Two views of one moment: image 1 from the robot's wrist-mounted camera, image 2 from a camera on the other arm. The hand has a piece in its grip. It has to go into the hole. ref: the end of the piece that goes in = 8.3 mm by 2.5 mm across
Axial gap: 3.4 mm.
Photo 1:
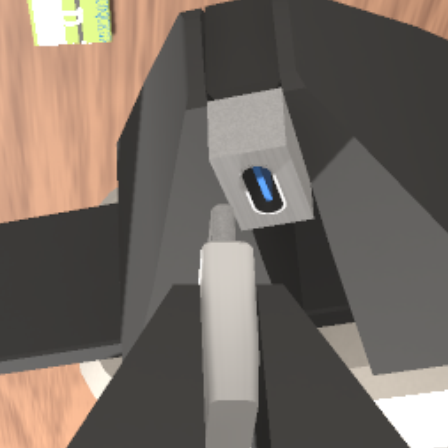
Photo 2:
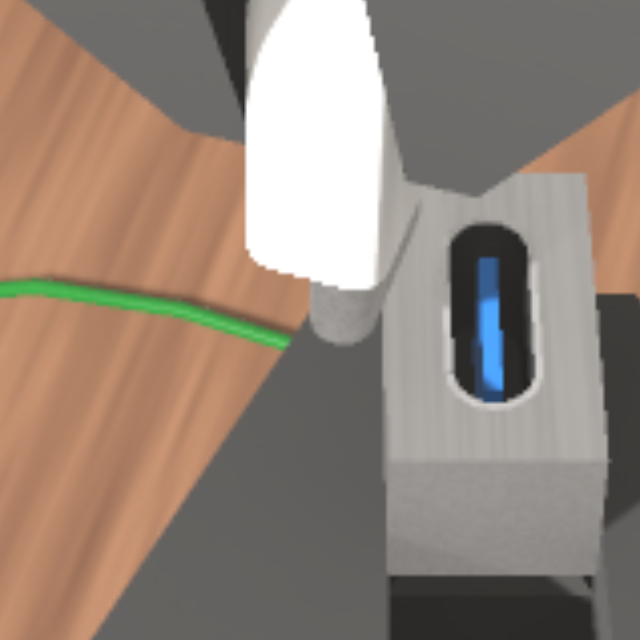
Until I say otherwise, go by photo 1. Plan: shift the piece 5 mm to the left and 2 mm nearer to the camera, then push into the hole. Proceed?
Not yet. That move goes the wrong way. Swing the piece's back end 2° further from the camera, pivoting on its leading end. Roll it 19° anticlockwise, as seen from its back end. Move the piece 5 mm to the right and 2 mm nearer to the camera. Then slide it straight in.
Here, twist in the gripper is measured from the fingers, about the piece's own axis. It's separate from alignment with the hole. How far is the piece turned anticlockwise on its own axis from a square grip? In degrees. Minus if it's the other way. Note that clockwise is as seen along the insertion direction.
-2
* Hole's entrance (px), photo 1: (262, 189)
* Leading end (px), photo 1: (220, 225)
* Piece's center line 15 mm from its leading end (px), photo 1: (226, 343)
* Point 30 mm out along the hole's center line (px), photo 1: (278, 444)
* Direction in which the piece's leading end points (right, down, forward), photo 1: [0.00, -0.74, 0.67]
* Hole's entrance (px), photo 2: (491, 310)
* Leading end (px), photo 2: (366, 268)
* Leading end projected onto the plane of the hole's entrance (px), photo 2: (365, 321)
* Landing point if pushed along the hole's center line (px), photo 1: (219, 200)
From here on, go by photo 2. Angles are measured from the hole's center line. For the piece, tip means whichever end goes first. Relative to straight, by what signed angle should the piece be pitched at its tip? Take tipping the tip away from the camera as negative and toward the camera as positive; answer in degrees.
-2°
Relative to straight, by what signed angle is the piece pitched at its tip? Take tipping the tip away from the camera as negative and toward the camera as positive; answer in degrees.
+2°
